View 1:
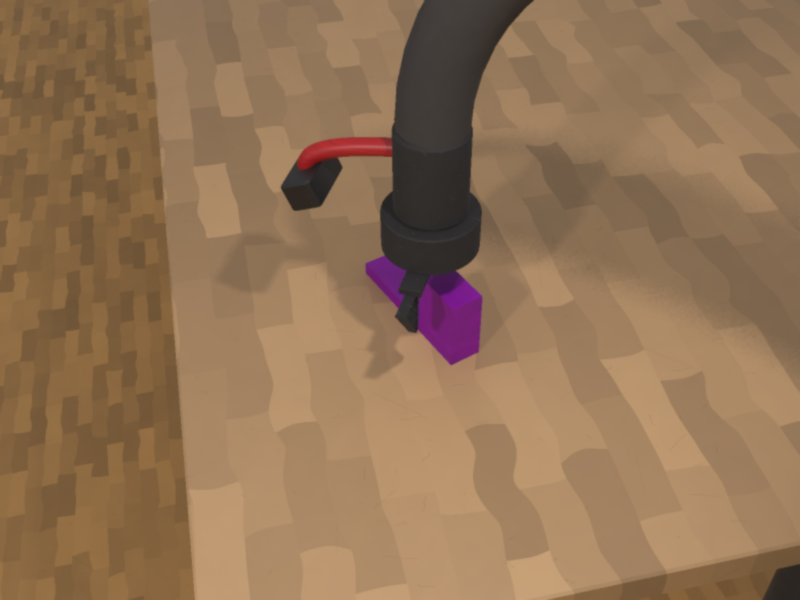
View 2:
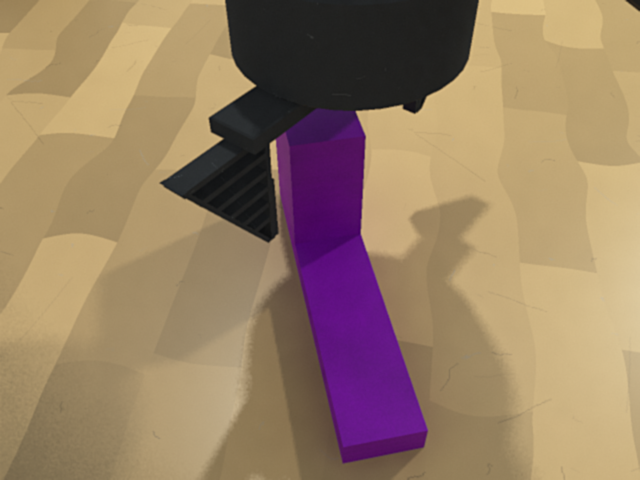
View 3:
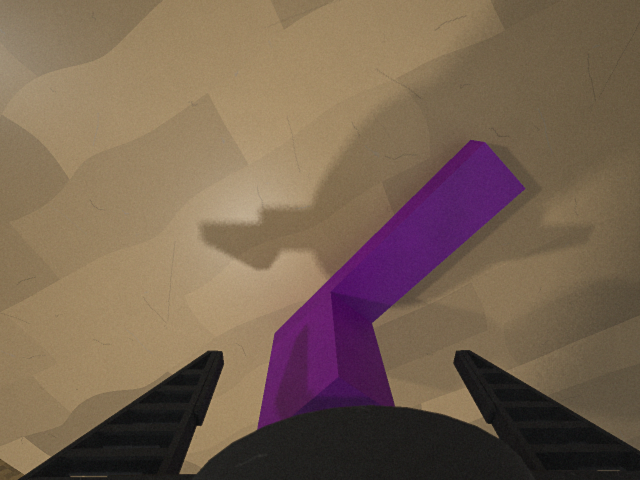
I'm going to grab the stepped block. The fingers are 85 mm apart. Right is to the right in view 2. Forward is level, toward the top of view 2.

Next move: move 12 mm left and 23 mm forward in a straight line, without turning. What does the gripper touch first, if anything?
Nothing
